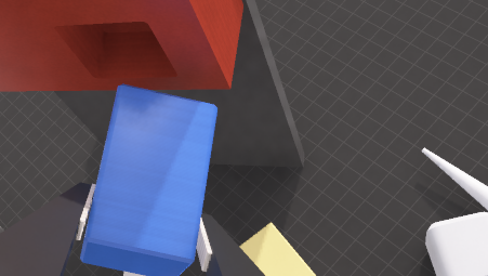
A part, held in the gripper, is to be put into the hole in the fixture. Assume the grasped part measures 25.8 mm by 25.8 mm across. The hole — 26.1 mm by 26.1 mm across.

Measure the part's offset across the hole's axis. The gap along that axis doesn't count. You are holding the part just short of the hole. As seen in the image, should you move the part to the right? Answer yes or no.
No
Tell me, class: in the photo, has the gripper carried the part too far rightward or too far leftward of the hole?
It has carried it too far rightward.
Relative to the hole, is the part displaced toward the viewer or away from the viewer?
Away from the viewer
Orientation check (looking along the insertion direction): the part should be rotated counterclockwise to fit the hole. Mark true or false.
True
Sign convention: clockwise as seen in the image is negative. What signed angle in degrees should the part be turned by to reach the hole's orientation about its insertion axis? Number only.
28
